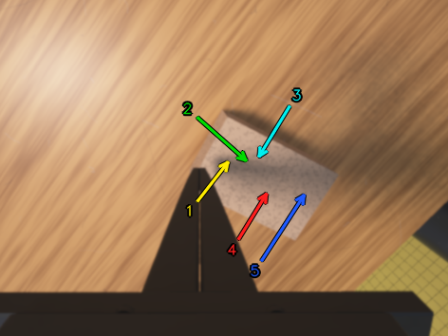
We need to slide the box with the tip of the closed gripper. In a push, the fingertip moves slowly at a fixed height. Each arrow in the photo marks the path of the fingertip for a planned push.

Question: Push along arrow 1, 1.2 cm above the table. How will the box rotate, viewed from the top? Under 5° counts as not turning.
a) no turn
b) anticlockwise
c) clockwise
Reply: c
